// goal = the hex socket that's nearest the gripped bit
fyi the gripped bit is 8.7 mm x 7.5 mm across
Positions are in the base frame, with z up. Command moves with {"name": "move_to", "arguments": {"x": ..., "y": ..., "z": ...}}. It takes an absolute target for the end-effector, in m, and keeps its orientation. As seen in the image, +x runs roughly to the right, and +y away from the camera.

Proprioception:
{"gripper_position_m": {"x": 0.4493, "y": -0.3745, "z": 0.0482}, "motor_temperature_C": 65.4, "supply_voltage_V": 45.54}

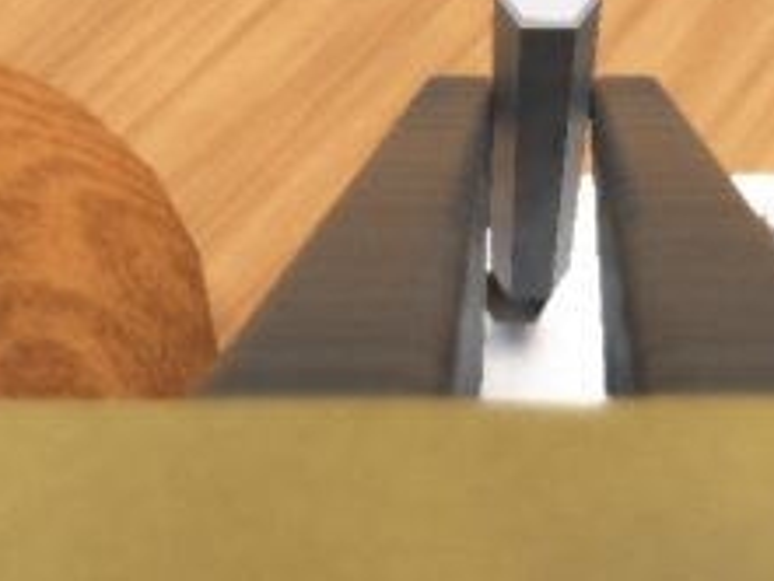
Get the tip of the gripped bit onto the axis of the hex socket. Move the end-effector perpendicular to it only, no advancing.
{"name": "move_to", "arguments": {"x": 0.4475, "y": -0.3726, "z": 0.0482}}
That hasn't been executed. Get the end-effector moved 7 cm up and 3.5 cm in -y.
{"name": "move_to", "arguments": {"x": 0.4493, "y": -0.4095, "z": 0.1182}}
